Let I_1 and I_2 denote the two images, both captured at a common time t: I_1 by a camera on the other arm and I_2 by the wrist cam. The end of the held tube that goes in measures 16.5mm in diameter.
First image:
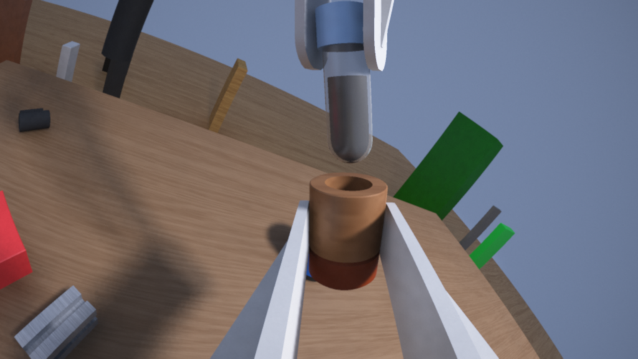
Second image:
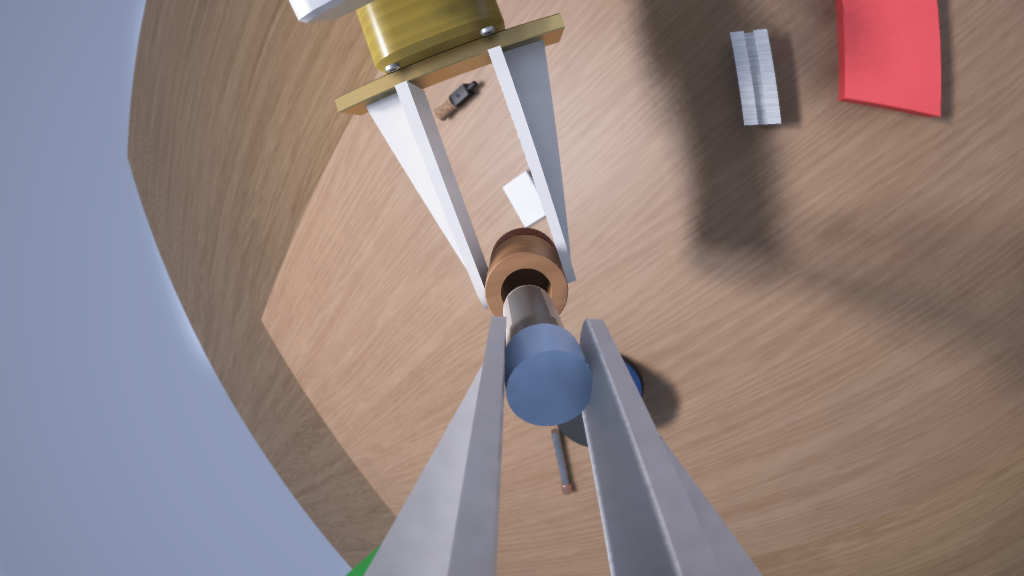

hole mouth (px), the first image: [348, 182]
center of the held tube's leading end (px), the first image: [350, 162]
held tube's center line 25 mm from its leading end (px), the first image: [347, 94]
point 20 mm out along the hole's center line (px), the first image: [351, 130]
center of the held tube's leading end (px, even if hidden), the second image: [526, 301]
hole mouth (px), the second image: [526, 292]
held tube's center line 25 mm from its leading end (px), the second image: [534, 332]
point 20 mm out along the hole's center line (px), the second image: [527, 315]
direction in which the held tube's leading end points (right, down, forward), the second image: [-0.07, -0.32, 0.95]
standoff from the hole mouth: 7.9 mm
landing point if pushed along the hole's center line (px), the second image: [525, 293]
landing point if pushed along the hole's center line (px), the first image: [349, 182]

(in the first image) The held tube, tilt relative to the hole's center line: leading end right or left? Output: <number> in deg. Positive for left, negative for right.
-4.7

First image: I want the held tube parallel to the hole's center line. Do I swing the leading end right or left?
left
